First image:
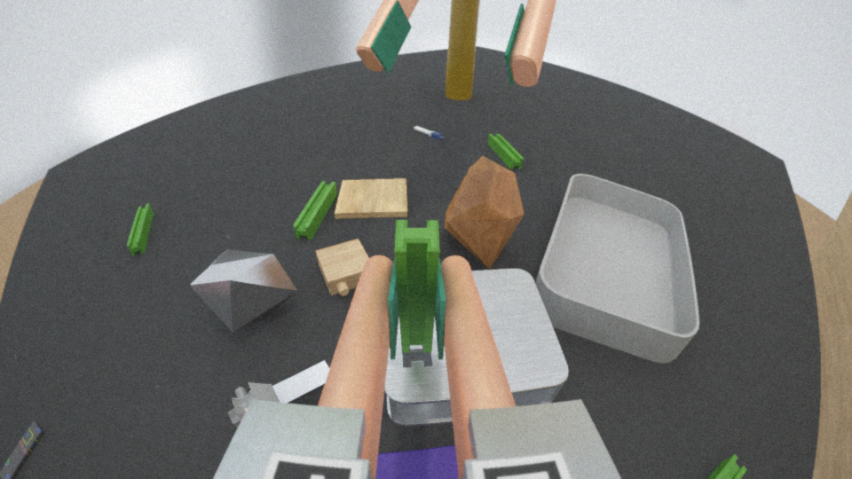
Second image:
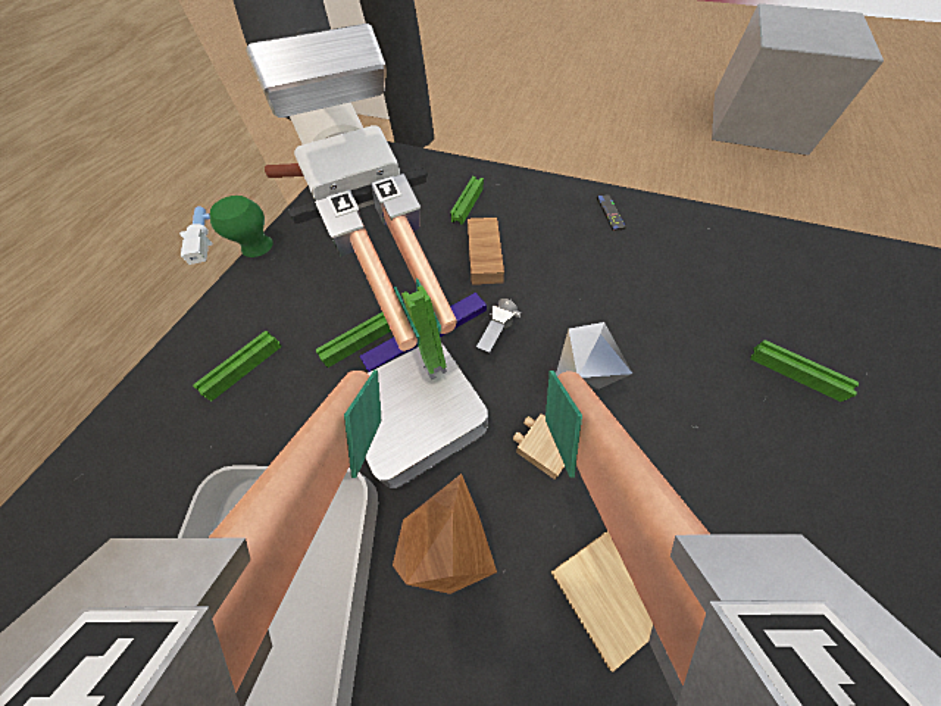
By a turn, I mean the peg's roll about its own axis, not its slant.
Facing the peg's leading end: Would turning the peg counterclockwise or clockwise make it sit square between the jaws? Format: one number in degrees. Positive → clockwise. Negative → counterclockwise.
0
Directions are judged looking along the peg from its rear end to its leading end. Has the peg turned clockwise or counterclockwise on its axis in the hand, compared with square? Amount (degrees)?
0 degrees
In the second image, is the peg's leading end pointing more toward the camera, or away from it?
away
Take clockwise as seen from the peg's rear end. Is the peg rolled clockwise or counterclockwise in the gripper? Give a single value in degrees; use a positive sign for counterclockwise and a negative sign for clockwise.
0
